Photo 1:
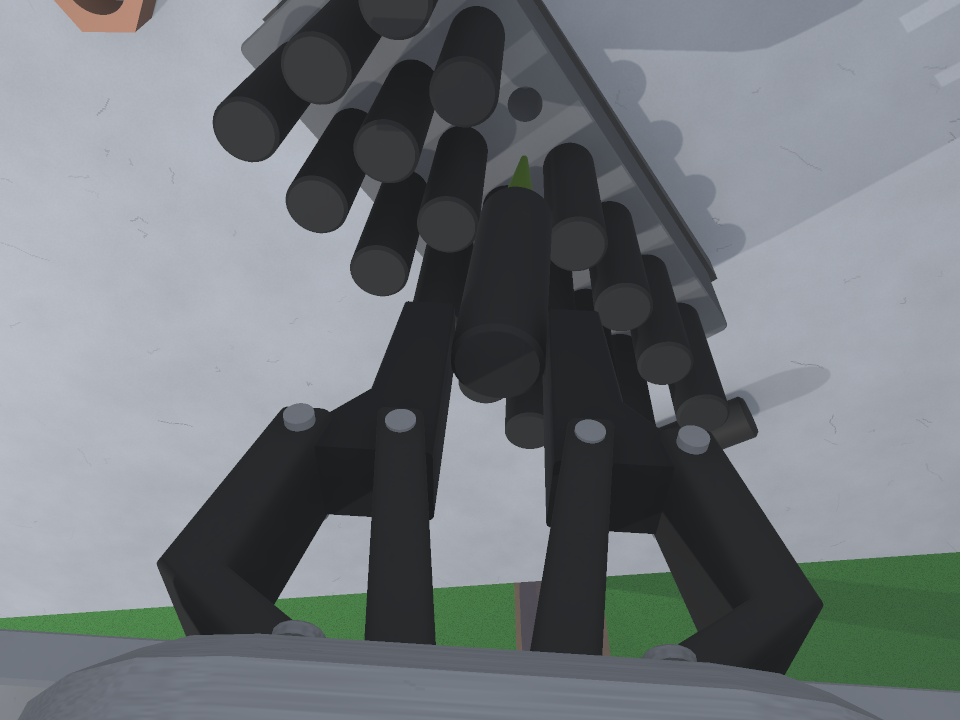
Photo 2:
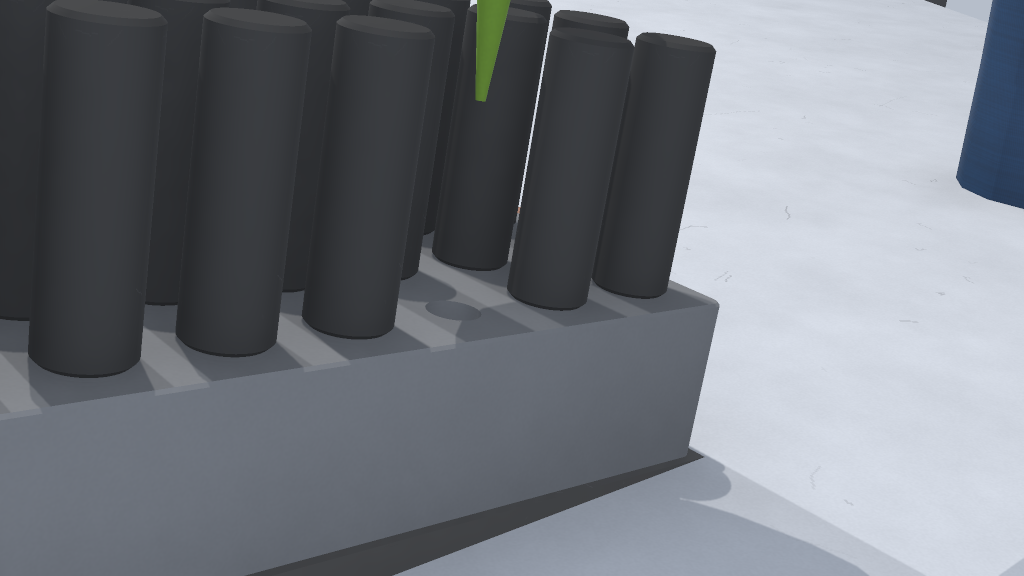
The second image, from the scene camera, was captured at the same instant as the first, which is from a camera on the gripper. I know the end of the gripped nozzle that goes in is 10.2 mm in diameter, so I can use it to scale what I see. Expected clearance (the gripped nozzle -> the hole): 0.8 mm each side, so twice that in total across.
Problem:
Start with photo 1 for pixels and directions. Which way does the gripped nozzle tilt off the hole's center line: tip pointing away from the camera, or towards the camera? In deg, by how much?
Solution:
Towards, 1 degree

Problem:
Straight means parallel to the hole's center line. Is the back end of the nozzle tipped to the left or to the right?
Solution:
left

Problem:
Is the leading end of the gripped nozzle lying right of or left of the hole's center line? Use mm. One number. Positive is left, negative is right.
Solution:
0.0

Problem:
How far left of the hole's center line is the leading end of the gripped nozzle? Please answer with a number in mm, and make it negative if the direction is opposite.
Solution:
0.0
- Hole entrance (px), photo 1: (525, 104)
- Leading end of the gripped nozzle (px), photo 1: (524, 158)
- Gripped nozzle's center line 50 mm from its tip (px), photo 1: (512, 246)
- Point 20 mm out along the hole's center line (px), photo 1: (524, 125)
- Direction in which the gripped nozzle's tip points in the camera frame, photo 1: [0.10, -0.63, 0.77]
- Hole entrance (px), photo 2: (453, 310)
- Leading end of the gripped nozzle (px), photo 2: (480, 100)
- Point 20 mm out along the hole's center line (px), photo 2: (467, 217)
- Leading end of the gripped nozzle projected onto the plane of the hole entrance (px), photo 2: (447, 309)
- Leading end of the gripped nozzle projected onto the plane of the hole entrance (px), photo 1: (524, 107)
